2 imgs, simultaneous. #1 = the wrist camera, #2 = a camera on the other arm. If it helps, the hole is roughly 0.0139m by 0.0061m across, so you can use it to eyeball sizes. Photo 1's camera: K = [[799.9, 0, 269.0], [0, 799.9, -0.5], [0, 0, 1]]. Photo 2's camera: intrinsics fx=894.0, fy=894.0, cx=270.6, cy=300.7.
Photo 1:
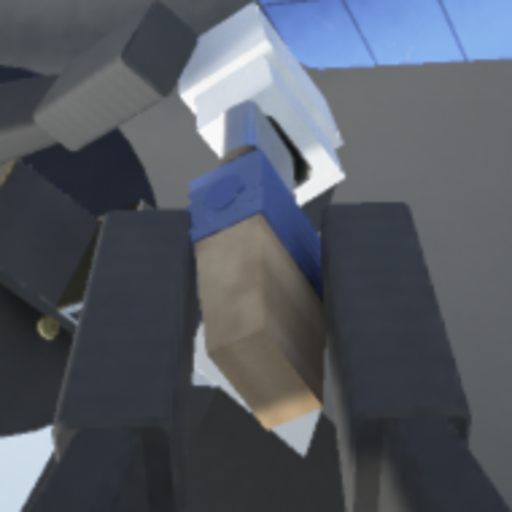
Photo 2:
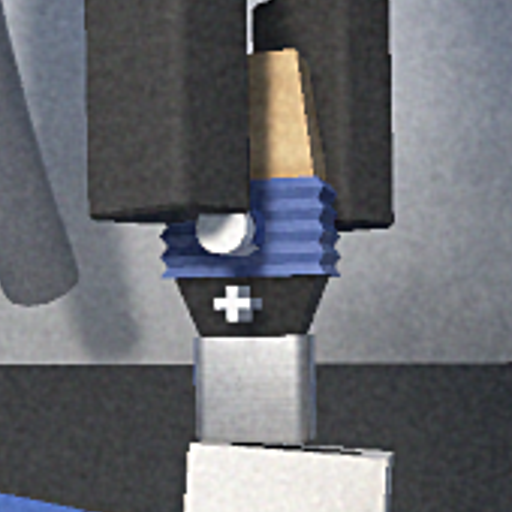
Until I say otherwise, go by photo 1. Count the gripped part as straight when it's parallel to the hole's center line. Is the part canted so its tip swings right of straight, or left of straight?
Right
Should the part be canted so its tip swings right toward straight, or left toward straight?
Left
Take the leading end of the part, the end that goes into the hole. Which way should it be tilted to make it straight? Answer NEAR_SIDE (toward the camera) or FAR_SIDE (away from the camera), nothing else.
NEAR_SIDE
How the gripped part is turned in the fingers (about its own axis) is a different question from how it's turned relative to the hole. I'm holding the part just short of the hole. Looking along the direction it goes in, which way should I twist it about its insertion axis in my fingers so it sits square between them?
Clockwise
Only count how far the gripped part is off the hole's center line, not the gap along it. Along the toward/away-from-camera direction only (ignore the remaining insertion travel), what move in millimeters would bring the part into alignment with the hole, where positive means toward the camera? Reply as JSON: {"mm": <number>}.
{"mm": -4.2}
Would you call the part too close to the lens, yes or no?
Yes
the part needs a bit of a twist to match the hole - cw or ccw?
ccw
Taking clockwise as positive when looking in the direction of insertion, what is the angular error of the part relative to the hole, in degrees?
4°
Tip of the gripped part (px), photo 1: (258,137)
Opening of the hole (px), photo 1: (273,154)
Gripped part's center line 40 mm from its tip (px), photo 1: (265,361)
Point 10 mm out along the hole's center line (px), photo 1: (285,196)
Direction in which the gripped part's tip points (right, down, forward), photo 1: [-0.03, -0.40, 0.92]
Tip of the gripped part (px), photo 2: (256,438)
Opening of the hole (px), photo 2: (295,448)
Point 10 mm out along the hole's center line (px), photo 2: (301,358)
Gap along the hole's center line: 0.7 mm
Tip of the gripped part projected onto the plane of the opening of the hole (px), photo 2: (255,445)
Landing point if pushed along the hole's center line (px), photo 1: (257,134)
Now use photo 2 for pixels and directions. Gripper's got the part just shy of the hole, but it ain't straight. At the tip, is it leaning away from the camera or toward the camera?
Away
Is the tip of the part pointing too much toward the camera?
No
